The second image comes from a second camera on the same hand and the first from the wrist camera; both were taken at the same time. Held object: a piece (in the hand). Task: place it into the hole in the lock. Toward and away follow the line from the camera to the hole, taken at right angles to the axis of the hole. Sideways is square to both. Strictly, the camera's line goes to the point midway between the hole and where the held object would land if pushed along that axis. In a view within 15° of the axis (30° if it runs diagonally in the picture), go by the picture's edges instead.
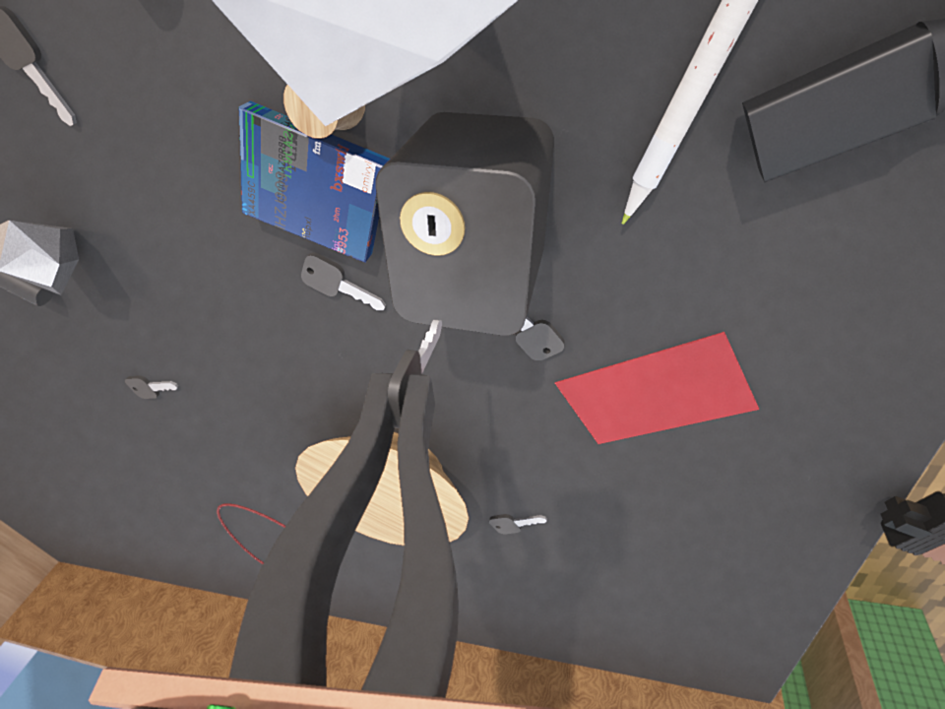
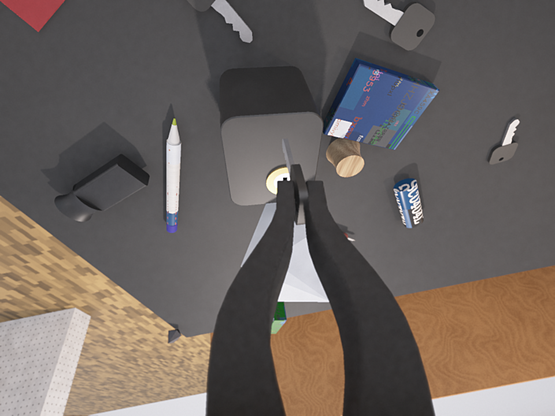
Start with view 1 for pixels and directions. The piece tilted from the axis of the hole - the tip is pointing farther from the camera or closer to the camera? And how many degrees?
Farther, 1 degree
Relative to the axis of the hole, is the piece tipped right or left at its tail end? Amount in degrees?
Left, 1 degree
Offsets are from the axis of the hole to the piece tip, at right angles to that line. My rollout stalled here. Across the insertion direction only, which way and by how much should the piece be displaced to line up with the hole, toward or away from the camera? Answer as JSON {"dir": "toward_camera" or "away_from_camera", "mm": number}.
{"dir": "toward_camera", "mm": 29}
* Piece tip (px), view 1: [438, 322]
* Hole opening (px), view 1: [431, 225]
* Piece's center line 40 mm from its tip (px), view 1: [400, 401]
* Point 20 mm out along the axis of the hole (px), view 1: [411, 257]
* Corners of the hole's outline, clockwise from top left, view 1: [426, 214], [435, 215], [436, 236], [428, 235]
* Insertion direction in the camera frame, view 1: [0.23, -0.65, 0.72]
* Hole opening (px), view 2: [284, 181]
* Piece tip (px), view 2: [284, 140]
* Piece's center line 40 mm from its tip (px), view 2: [300, 204]
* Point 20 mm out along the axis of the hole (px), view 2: [290, 207]
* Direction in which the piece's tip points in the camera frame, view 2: [-0.14, -0.76, 0.63]
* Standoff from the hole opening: 7 mm
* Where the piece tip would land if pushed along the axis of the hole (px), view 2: [282, 132]
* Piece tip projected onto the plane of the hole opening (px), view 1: [444, 311]
